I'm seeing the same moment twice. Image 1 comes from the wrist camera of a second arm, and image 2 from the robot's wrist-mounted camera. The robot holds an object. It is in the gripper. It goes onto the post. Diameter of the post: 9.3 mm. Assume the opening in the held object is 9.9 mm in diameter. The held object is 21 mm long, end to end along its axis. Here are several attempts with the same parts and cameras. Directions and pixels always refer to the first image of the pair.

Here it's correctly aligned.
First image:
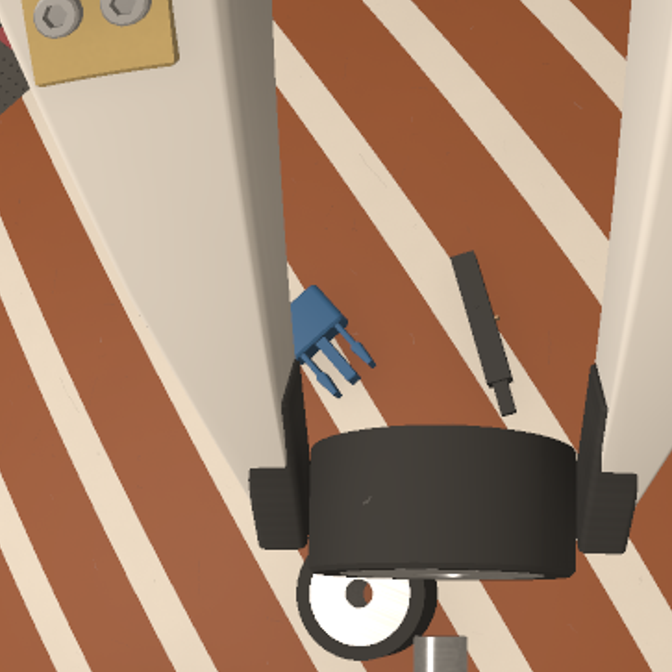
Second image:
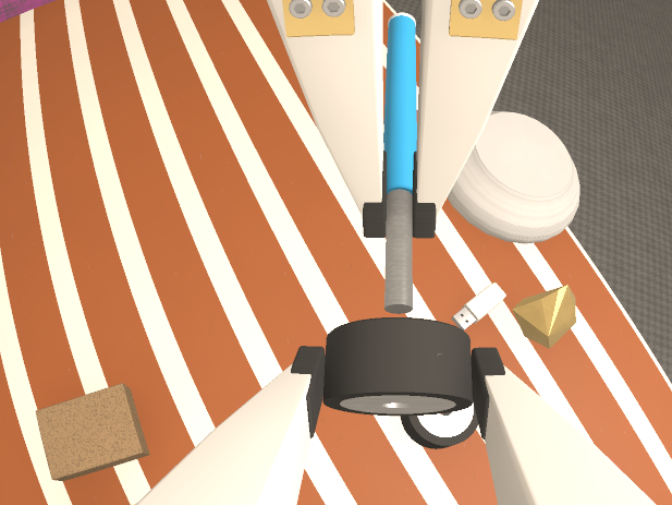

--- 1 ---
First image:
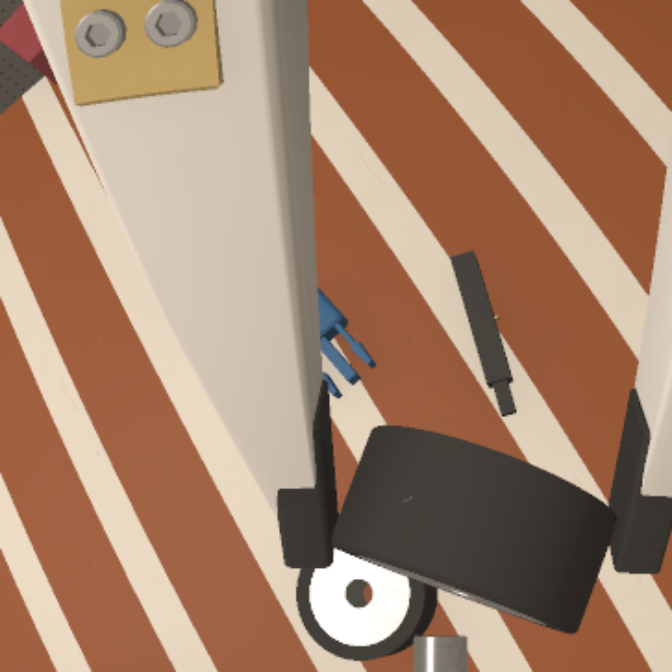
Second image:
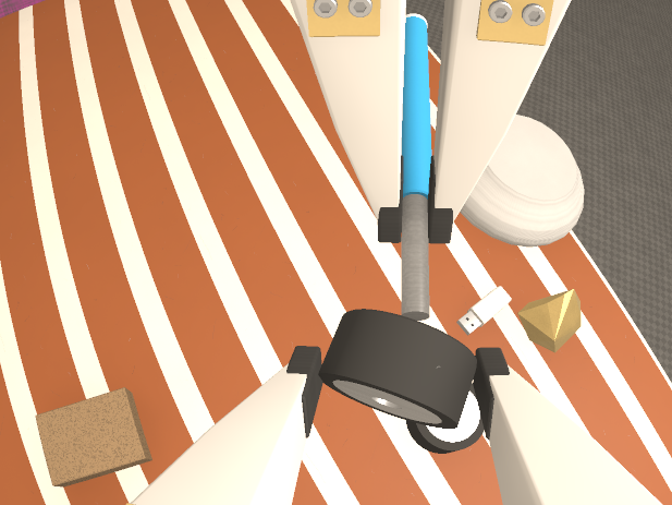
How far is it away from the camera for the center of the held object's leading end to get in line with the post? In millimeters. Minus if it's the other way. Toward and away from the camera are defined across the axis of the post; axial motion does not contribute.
-2

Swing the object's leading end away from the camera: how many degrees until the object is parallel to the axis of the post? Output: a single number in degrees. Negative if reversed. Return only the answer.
0.1
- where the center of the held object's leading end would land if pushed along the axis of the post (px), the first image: (451, 636)

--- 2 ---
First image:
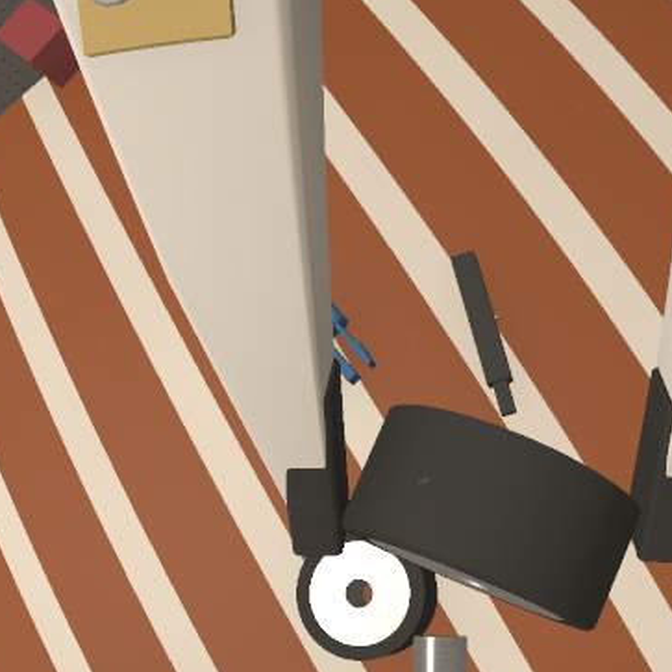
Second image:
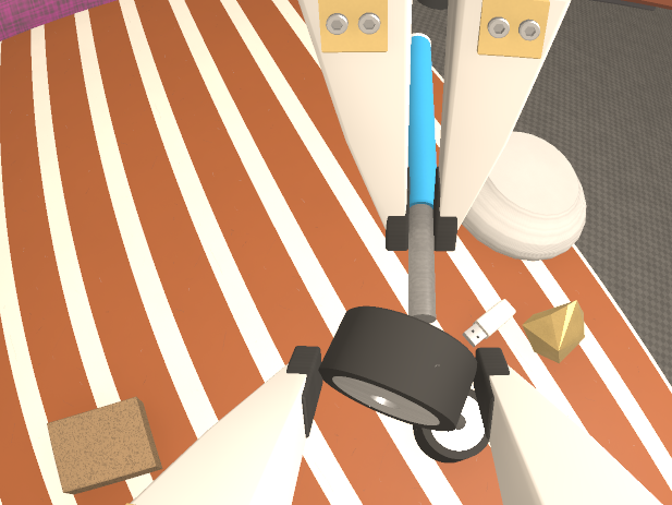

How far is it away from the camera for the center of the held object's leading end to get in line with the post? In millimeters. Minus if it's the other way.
4

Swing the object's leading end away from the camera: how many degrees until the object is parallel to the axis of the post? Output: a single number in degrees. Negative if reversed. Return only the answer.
0.3
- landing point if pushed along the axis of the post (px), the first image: (464, 637)

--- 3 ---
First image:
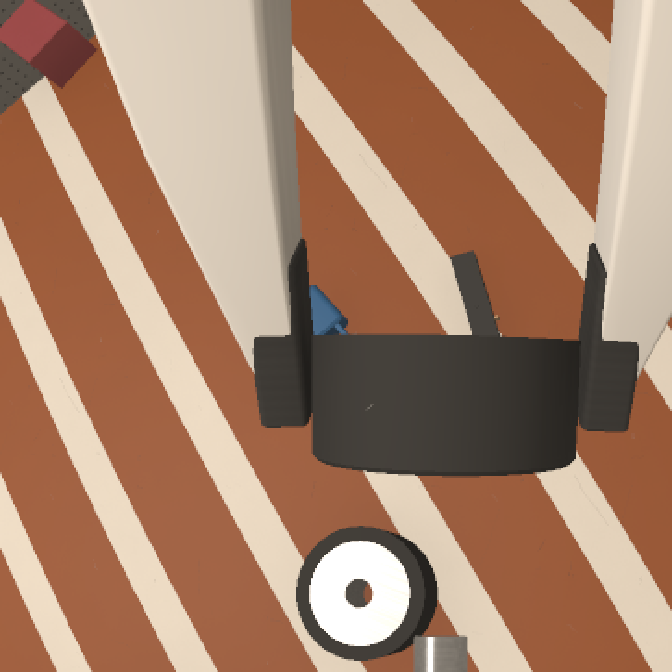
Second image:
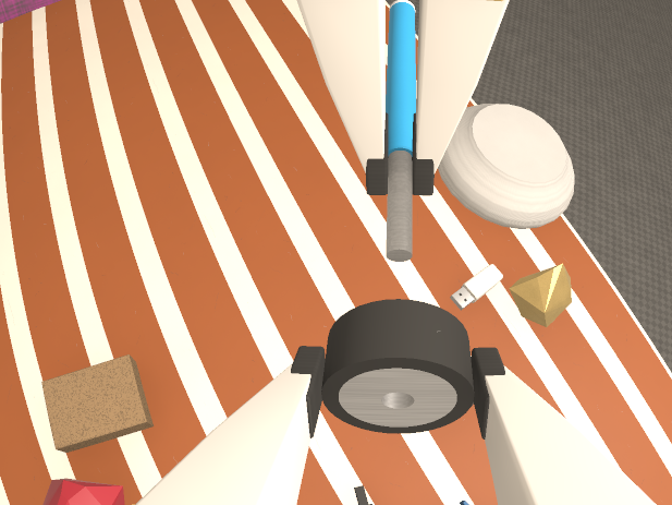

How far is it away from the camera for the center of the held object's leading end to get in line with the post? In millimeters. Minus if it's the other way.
-1

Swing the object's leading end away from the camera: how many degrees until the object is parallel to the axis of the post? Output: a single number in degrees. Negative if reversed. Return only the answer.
-18.5
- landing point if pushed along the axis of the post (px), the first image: (441, 636)
